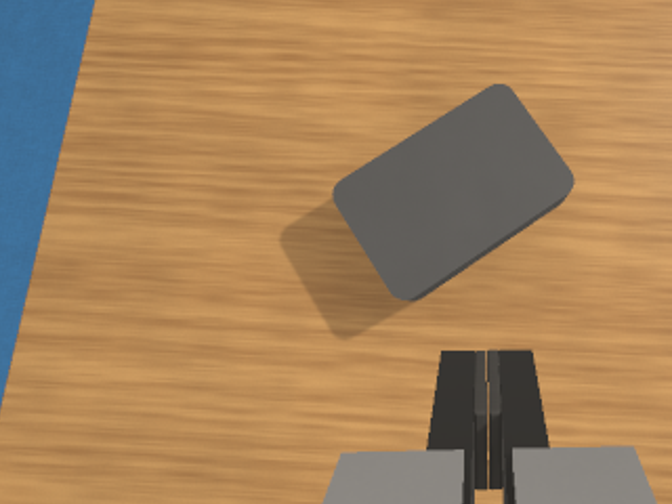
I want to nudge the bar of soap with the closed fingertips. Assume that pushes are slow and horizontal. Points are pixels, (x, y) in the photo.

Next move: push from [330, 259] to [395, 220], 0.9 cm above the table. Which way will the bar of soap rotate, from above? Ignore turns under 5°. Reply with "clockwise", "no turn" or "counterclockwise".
no turn
